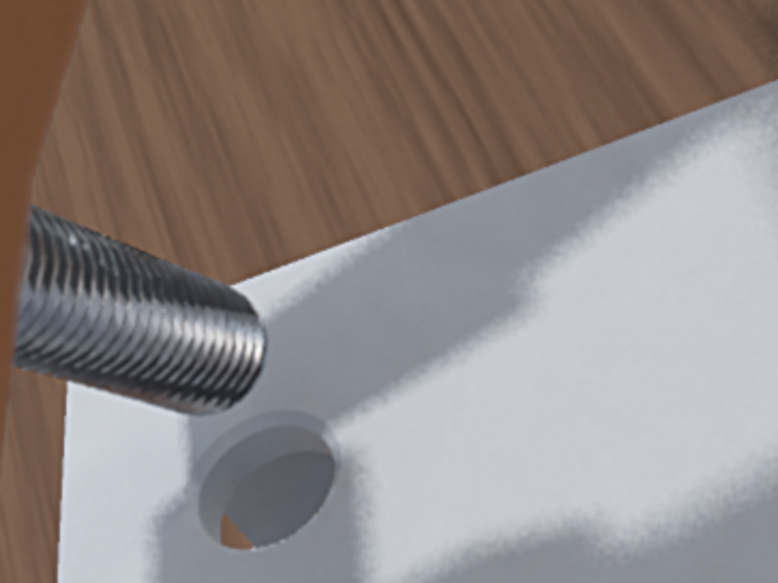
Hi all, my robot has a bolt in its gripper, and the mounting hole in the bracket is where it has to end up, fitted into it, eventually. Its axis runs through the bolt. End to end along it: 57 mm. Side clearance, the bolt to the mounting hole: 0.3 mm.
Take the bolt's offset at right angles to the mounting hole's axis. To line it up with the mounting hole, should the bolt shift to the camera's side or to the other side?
the camera's side

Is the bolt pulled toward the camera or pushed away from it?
pushed

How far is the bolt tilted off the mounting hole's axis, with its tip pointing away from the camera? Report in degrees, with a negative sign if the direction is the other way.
25

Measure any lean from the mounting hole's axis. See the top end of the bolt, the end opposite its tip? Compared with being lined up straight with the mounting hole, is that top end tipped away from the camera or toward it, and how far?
Toward the camera, 25 degrees.
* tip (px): (206, 351)
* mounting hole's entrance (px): (259, 480)
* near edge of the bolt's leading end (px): (251, 392)
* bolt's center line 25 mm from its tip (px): (35, 291)
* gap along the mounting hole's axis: 6 mm
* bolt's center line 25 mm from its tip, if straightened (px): (23, 129)
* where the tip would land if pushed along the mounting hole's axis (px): (246, 398)
